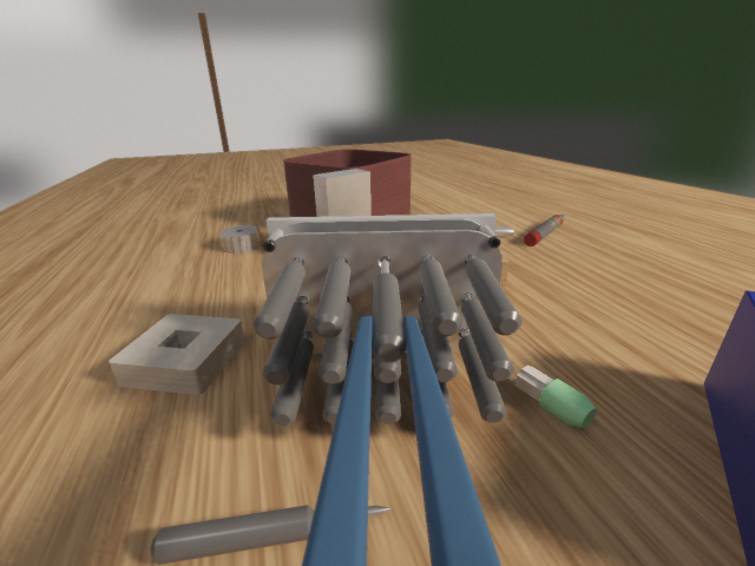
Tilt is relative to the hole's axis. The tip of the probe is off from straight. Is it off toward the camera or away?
away
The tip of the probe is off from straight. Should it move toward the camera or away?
toward
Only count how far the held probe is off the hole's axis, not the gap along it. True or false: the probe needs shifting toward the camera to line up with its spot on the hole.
False
